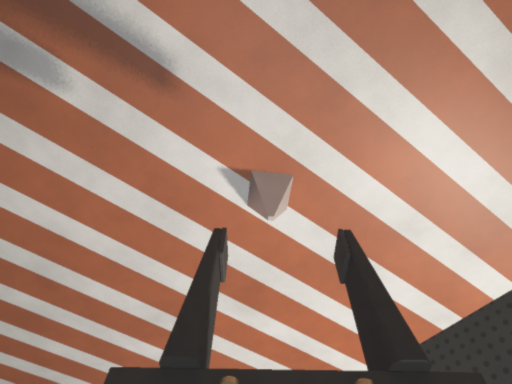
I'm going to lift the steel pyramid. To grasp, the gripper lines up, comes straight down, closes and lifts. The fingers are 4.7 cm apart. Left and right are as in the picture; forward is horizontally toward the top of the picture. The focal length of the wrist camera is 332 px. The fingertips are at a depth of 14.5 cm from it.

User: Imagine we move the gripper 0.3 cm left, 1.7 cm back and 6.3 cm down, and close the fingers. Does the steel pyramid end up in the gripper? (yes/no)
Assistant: yes

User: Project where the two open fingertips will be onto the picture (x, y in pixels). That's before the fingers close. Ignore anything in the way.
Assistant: (232, 196) and (307, 197)

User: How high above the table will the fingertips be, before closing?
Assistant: 1.9 cm

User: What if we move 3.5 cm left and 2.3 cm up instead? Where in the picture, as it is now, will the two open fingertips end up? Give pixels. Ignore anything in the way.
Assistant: (130, 281) and (254, 282)

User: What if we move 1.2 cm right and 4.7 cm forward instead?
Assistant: (255, 141) and (386, 142)
